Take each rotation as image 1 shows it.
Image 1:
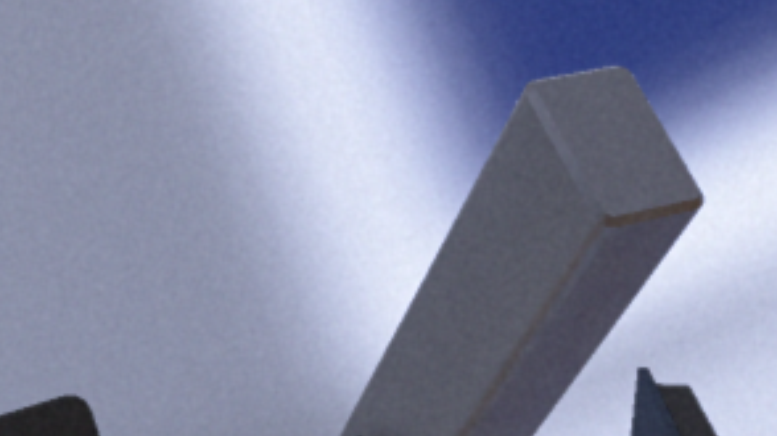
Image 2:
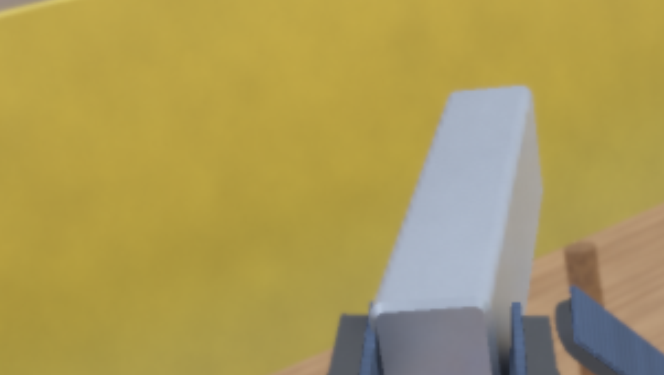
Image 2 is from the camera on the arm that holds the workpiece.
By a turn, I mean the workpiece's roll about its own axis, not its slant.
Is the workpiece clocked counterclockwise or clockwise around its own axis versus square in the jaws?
clockwise
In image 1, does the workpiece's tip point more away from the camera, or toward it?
toward
